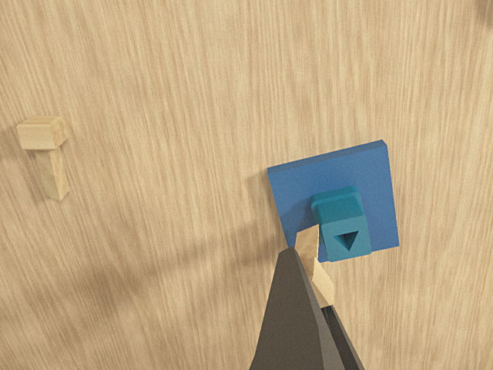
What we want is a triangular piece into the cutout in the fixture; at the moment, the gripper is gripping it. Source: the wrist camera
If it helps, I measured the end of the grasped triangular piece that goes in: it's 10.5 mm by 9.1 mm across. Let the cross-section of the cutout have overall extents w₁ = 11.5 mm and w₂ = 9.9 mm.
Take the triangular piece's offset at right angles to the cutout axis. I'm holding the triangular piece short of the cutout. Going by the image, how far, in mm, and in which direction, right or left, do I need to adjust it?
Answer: 14 mm, right
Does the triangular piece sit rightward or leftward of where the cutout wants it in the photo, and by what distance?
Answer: Leftward, 14 mm
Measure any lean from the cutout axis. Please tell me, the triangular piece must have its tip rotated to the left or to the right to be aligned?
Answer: To the left.
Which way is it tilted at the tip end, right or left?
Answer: right
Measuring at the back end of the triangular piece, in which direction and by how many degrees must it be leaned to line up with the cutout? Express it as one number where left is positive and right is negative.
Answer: -11°
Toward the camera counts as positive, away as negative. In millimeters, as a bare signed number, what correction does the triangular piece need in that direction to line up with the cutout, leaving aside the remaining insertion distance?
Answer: -10
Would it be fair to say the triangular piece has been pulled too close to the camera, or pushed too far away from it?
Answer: pulled
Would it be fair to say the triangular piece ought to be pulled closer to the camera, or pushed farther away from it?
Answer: pushed
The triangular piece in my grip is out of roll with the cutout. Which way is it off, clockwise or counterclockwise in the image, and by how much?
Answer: Counterclockwise, by 18°.
